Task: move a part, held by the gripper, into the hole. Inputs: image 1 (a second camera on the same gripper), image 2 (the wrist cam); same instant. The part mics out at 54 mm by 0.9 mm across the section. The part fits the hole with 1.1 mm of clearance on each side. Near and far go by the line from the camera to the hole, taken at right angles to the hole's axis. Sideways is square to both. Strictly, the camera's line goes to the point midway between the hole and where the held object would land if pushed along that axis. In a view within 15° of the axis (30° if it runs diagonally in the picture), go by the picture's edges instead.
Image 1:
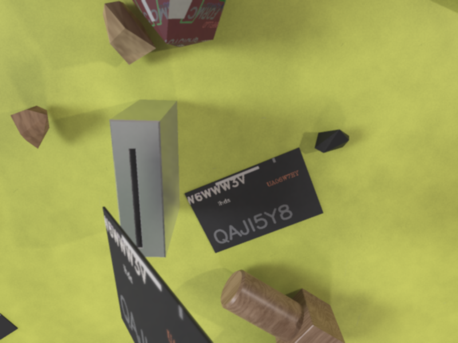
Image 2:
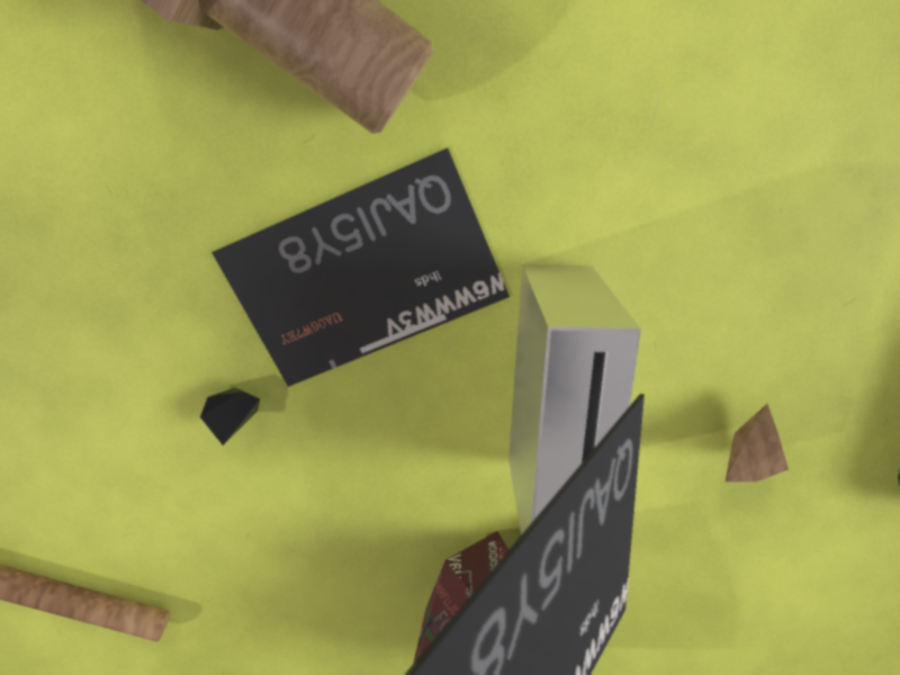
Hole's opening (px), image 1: [136, 201]
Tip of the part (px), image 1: [113, 265]
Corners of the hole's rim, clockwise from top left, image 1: [128, 148], [135, 148], [142, 247], [136, 247]
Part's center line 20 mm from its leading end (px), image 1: [129, 291]
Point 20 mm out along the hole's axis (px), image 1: [125, 219]
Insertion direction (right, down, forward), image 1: [-0.01, -0.36, 0.93]
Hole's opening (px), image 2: [589, 448]
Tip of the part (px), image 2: [632, 508]
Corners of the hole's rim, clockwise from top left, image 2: [594, 352], [606, 352], [584, 533], [573, 533]
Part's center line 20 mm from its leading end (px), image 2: [596, 564]
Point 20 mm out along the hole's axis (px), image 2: [605, 489]
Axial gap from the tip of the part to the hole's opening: 41.3 mm
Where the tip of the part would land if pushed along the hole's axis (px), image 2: [592, 416]
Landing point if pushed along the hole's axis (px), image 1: [137, 217]
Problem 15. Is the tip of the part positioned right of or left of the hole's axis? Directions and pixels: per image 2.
Right
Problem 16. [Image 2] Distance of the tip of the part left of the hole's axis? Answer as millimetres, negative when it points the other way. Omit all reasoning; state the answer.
-4.0
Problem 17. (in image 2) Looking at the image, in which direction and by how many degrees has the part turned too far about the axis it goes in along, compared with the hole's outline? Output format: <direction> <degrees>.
counterclockwise 3
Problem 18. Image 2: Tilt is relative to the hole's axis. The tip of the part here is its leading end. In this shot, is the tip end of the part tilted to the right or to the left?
It's tilted to the right.
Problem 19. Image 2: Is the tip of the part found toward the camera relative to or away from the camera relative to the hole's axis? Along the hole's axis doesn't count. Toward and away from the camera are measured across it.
Toward
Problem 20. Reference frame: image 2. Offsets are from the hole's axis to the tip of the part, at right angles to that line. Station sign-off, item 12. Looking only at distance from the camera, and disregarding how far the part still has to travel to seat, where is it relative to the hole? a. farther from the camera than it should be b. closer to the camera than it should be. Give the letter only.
b
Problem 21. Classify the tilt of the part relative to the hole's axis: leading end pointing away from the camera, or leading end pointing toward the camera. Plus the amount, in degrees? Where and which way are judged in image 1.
20° away
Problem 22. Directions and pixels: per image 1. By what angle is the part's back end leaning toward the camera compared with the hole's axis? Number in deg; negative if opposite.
20
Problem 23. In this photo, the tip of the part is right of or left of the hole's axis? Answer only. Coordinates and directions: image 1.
Right
